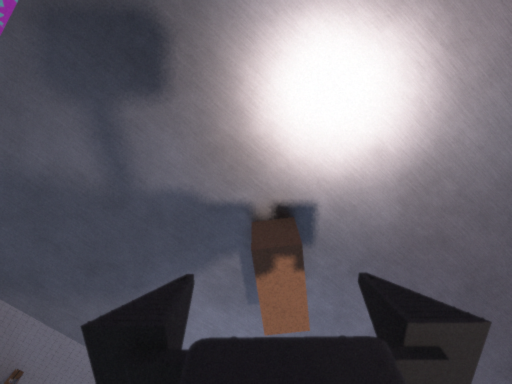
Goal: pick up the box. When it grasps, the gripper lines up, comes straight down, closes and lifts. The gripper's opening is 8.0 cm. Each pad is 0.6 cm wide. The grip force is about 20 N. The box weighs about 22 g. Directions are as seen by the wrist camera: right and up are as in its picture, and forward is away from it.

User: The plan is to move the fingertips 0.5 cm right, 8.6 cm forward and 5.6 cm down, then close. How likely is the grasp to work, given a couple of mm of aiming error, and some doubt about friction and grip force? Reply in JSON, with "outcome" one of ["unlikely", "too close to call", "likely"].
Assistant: {"outcome": "too close to call"}

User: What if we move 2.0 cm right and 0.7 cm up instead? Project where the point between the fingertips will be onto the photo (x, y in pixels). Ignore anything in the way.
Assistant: [317, 263]

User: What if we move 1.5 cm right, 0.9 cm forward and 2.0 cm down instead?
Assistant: [303, 310]

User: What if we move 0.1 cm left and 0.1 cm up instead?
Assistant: [274, 275]

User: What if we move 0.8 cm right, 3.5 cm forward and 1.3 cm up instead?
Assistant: [286, 239]
